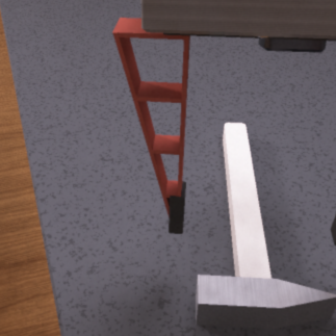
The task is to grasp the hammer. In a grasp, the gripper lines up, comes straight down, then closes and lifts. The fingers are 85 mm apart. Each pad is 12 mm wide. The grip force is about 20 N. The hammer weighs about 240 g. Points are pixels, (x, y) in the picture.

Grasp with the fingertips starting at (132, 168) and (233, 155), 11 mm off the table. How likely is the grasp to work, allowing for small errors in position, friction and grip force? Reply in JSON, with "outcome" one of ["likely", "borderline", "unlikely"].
{"outcome": "unlikely"}
